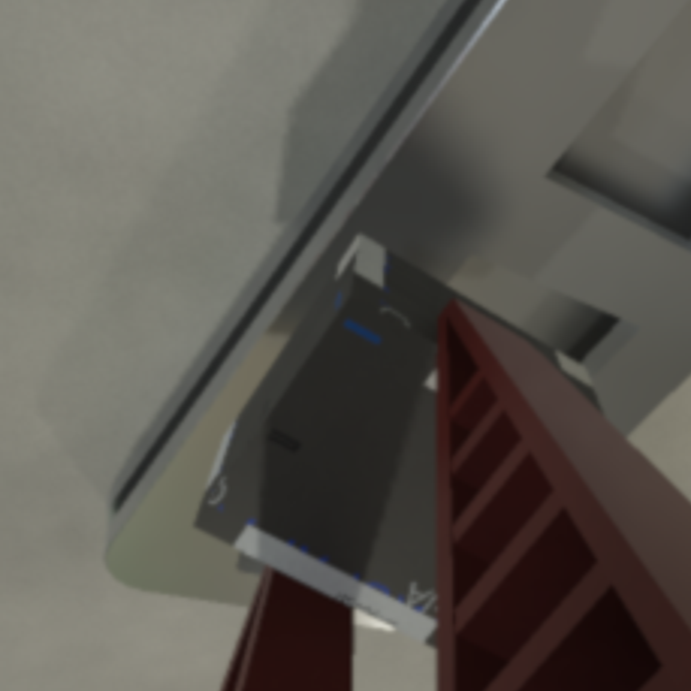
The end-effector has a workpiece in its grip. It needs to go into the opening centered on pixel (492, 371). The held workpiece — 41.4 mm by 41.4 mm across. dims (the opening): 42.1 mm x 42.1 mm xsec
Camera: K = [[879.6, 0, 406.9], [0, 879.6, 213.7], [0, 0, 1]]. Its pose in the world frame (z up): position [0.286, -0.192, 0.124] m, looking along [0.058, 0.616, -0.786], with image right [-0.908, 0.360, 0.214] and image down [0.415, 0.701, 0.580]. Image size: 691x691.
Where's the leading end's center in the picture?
(402, 402)

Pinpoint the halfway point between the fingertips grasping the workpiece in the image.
(394, 450)

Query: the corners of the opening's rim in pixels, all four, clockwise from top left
(471, 254), (641, 327), (508, 465), (339, 416)

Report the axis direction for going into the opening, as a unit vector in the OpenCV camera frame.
[-0.21, -0.58, 0.79]

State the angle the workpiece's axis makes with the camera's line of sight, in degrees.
31

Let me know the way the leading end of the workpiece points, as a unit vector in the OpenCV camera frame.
[0.00, -0.33, 0.95]

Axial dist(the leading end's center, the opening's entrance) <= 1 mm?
No

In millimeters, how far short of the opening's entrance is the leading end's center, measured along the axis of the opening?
17.3 mm

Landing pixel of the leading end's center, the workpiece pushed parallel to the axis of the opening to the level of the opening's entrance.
(381, 328)

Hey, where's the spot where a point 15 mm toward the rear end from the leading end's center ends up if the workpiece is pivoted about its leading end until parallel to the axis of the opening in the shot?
(423, 480)

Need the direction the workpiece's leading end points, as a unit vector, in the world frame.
[-0.08, 0.35, -0.93]

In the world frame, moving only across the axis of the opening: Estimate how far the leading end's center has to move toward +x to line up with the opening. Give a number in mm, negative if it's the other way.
-13.8

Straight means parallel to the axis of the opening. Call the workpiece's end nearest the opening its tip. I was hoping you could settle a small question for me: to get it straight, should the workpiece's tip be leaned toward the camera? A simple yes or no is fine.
Yes

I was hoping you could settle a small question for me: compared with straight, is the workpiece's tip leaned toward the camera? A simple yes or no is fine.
No

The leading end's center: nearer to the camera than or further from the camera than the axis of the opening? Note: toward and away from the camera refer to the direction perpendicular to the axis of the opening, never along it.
Nearer

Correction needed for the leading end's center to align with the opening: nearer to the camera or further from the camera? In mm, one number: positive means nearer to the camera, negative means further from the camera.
-20.2

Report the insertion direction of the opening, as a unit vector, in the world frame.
[0.00, 0.00, -1.00]

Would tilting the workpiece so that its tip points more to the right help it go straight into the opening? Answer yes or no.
no

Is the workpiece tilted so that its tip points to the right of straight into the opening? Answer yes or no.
yes

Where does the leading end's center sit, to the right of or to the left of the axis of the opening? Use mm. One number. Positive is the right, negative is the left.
-16.4

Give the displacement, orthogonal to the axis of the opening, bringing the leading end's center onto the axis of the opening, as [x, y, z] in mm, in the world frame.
[-13.8, 22.1, 0.0]

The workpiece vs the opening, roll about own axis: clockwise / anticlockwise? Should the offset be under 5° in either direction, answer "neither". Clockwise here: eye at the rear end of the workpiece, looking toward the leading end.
neither

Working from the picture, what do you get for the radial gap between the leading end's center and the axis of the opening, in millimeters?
26.0
